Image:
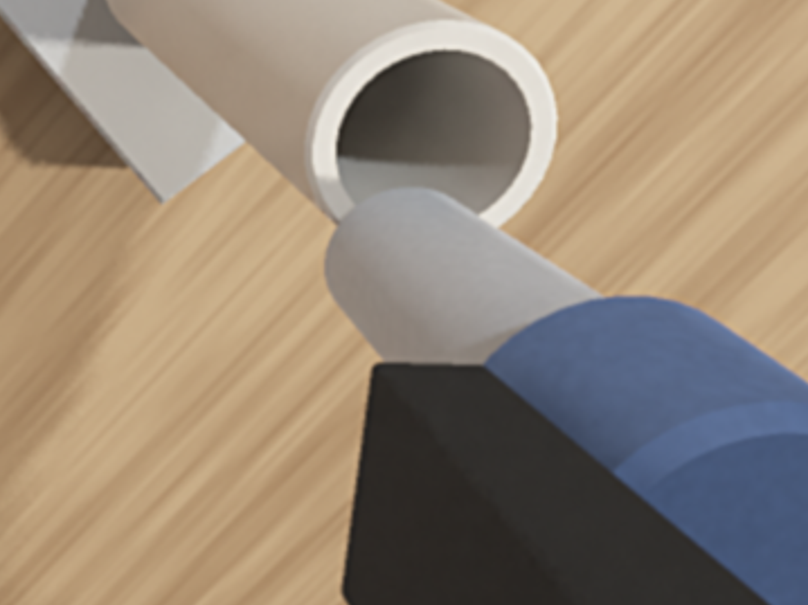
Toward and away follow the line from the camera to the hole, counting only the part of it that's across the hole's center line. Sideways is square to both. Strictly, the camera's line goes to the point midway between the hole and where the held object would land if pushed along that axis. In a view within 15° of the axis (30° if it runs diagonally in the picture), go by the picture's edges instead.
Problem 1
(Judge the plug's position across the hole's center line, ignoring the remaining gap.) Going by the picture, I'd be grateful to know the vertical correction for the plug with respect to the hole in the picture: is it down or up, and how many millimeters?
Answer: Up, 7.4 mm

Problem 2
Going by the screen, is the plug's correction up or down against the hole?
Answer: The correction is up on the screen.

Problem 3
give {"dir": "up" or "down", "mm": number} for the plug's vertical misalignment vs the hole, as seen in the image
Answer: {"dir": "down", "mm": 7.4}
